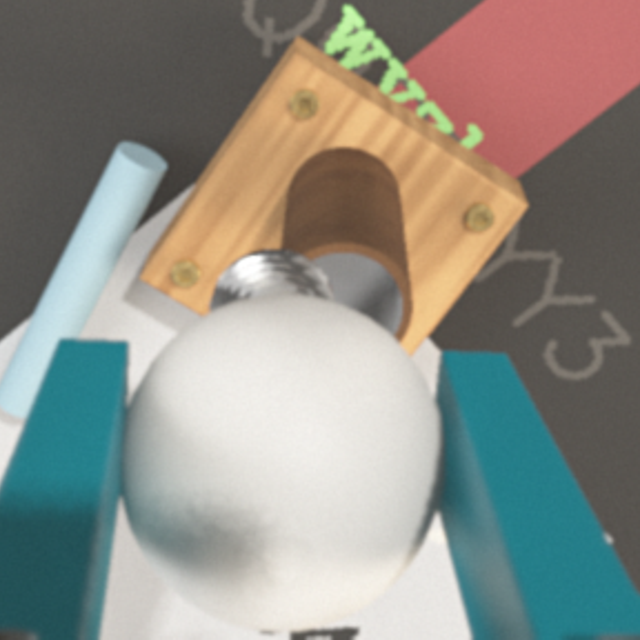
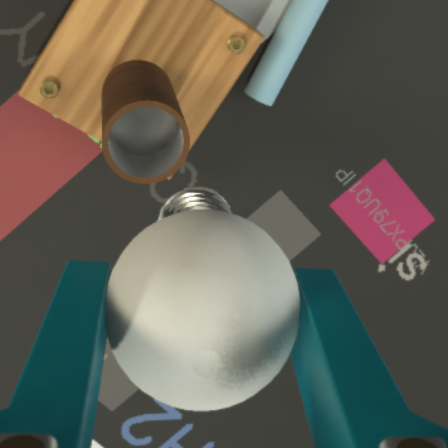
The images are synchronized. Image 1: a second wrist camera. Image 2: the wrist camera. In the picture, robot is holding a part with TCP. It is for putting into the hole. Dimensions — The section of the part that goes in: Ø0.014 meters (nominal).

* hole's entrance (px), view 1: [343, 307]
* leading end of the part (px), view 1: [272, 303]
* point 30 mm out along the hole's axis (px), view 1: [342, 433]
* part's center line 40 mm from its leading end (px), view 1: [287, 518]
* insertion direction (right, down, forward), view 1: [-0.01, -0.30, 0.95]
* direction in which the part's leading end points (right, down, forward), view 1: [-0.10, -0.30, 0.95]
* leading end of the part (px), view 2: [196, 219]
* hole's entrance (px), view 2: [146, 142]
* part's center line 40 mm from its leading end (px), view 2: [205, 341]
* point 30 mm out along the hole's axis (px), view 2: [156, 200]
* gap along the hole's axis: 18.2 mm
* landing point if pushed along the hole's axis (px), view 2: [185, 183]
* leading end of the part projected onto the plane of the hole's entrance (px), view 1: [280, 239]
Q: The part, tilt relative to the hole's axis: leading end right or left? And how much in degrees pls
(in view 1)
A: left, 5 degrees
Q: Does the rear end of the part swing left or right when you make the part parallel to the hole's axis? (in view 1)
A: left
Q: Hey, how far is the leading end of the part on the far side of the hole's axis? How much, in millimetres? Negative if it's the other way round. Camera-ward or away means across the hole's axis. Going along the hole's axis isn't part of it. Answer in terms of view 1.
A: -8.8
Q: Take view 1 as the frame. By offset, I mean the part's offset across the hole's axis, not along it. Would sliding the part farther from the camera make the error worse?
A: No
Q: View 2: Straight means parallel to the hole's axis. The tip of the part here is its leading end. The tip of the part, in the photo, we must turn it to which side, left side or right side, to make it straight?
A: left
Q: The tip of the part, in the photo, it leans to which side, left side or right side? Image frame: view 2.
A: right
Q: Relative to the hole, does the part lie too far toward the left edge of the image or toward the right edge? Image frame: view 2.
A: It lies too far toward the right edge.
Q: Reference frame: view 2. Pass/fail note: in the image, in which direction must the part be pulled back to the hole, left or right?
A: Left
